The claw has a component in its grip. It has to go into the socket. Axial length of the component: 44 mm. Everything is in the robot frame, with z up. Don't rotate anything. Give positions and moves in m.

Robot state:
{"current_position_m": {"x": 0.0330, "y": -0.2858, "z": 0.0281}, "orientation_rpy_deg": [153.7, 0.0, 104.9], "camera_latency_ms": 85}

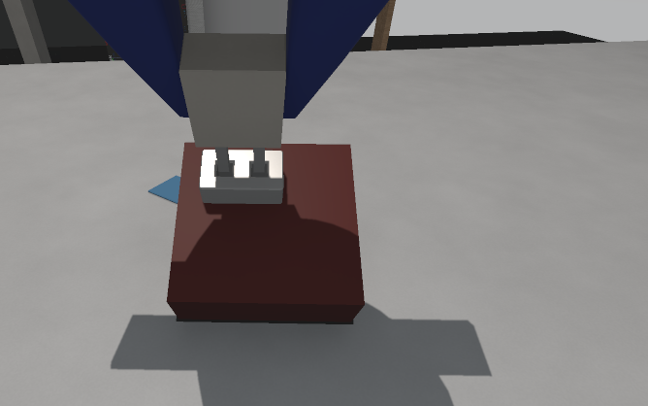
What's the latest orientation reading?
[153.7, 0.0, 104.9]
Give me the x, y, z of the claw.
{"x": 0.0330, "y": -0.2858, "z": 0.0281}
